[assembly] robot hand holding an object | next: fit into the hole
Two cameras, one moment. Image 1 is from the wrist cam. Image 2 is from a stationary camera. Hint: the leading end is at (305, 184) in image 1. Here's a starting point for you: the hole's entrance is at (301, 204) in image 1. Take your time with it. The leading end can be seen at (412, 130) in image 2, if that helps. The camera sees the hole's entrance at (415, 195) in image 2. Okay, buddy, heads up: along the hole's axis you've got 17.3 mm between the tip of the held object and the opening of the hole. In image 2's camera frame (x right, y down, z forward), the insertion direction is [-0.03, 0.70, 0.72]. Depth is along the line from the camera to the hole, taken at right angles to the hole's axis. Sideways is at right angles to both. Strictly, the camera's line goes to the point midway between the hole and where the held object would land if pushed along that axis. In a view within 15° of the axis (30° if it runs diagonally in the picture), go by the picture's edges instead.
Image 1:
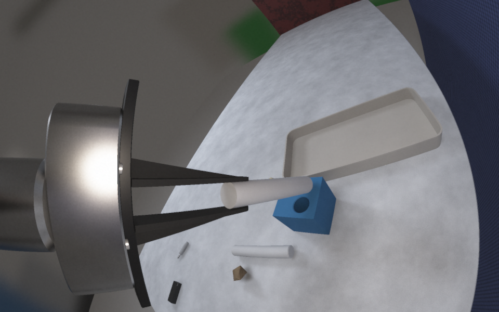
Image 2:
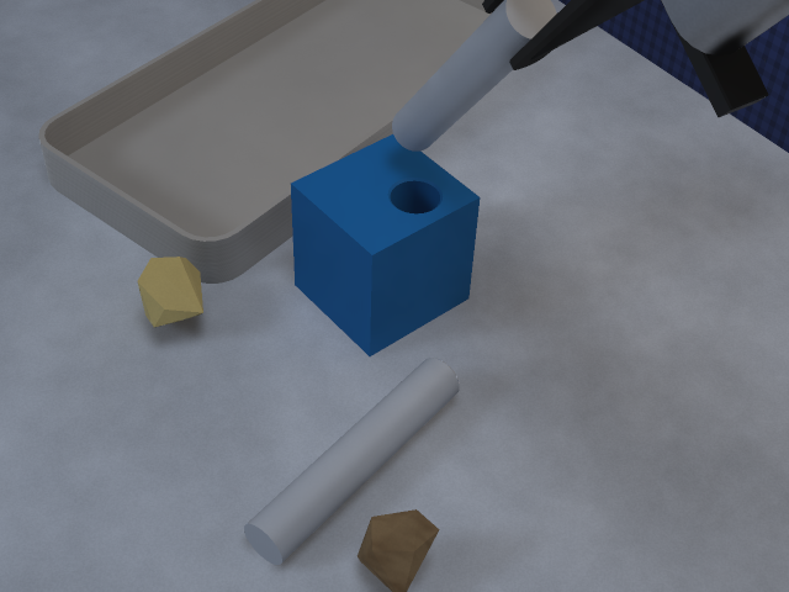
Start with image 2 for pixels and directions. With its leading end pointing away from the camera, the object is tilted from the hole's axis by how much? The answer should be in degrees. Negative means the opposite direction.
+28.4

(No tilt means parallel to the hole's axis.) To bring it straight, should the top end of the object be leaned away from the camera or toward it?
Lean it 28.4 degrees away from the camera.

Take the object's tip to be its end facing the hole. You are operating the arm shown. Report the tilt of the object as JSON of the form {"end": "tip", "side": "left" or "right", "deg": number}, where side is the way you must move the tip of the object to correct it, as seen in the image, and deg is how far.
{"end": "tip", "side": "right", "deg": 20.7}

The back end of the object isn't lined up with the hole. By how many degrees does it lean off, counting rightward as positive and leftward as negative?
+20.7°

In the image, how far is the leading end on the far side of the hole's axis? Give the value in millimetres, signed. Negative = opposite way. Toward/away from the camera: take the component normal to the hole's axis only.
+17.6

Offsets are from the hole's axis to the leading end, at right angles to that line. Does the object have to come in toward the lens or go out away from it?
in
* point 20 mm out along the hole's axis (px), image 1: (292, 196)
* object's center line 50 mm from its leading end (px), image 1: (275, 189)
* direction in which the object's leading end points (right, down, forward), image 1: [0.73, 0.02, 0.69]
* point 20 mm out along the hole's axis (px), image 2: (417, 154)
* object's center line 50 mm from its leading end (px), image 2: (466, 77)
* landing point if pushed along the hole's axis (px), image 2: (410, 165)
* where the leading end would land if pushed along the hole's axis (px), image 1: (312, 192)
